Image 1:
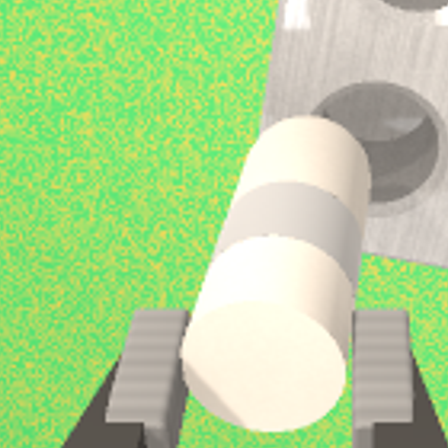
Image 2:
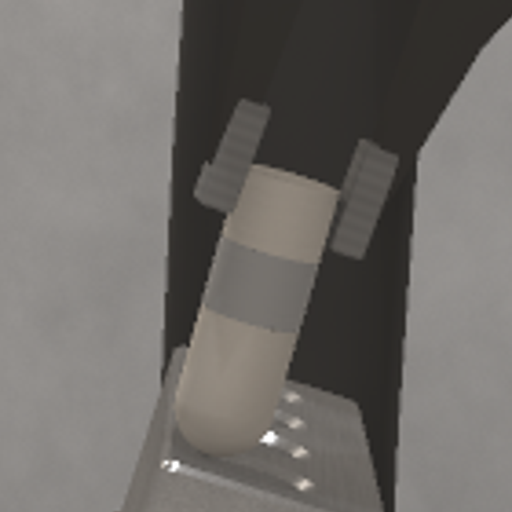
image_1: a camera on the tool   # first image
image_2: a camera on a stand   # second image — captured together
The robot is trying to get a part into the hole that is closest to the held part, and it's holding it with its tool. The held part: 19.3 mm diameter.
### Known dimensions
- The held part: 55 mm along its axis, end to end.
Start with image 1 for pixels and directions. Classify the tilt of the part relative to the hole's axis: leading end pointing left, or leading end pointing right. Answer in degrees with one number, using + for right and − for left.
+2
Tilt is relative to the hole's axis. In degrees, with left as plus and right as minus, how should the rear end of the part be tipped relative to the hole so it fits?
-2°
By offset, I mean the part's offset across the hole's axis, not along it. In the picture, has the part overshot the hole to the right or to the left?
It has overshot to the left.
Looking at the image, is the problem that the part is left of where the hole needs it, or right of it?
It's left of it.
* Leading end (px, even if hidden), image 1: (314, 151)
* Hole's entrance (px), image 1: (374, 152)
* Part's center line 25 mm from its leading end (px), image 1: (294, 233)
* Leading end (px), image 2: (211, 453)
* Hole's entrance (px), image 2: (257, 469)
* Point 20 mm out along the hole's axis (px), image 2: (289, 372)
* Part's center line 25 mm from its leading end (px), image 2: (246, 330)
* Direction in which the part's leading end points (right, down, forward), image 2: [-0.29, 0.94, 0.20]
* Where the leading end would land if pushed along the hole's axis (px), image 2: (210, 456)
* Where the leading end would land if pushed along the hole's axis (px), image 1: (314, 150)
